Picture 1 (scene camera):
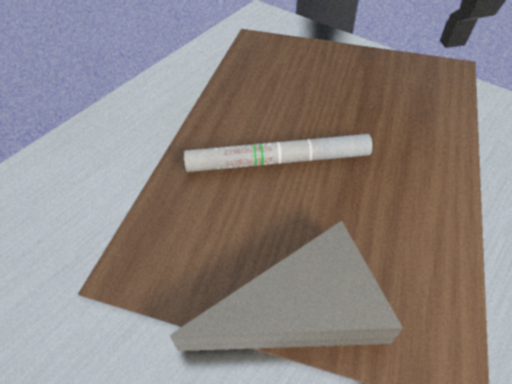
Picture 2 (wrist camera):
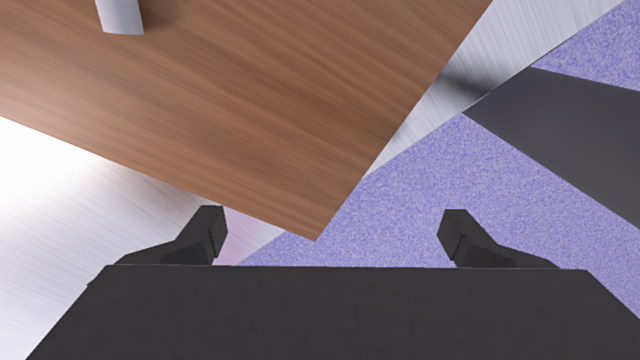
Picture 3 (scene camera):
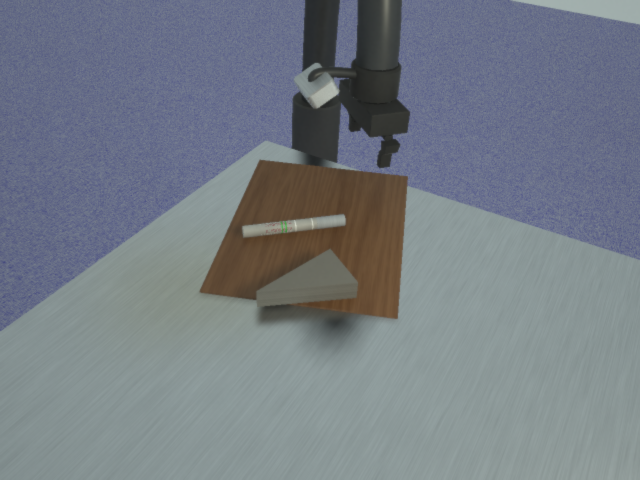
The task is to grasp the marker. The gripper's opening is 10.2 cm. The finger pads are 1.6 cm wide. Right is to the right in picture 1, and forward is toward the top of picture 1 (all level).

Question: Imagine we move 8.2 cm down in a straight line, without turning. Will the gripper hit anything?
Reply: Yes
